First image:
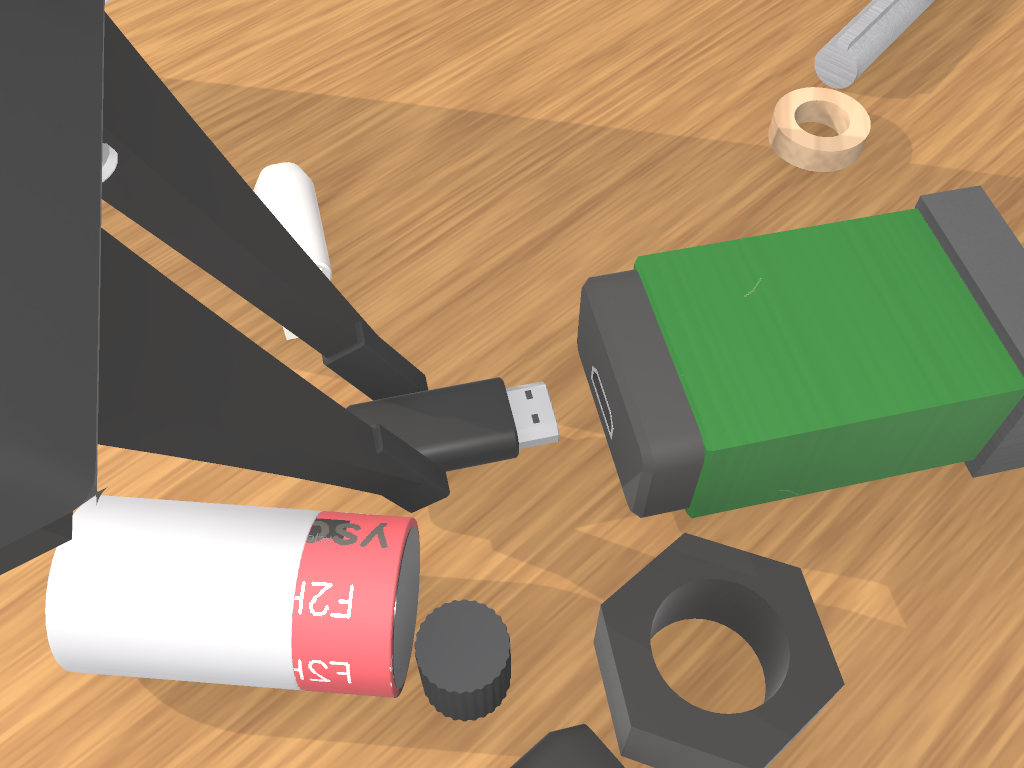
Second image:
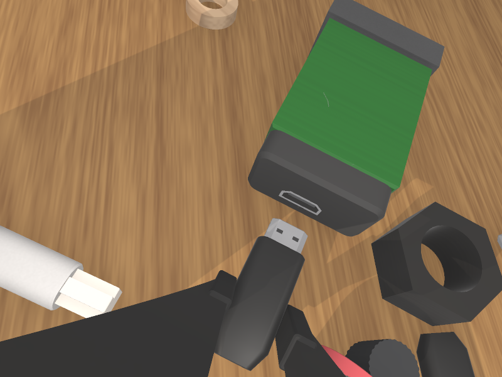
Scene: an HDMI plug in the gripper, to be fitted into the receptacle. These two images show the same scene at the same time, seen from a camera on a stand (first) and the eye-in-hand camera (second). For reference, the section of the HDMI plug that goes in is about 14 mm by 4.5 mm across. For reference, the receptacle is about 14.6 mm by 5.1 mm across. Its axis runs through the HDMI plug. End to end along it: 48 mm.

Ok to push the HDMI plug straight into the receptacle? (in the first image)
Yes. It's lined up and straight, so slide it straight in.
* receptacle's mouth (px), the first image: (602, 399)
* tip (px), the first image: (551, 408)
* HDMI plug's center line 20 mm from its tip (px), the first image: (459, 426)
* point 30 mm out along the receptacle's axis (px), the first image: (465, 425)
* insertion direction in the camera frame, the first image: [0.98, -0.18, 0.12]
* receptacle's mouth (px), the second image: (300, 201)
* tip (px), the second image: (290, 226)
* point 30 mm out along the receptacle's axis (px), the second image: (269, 273)
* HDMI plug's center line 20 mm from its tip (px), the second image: (268, 277)
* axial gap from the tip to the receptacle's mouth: 11.3 mm
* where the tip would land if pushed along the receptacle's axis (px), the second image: (301, 201)
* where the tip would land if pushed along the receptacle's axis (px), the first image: (602, 398)
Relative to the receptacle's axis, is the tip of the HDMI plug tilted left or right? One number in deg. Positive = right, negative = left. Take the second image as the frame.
0
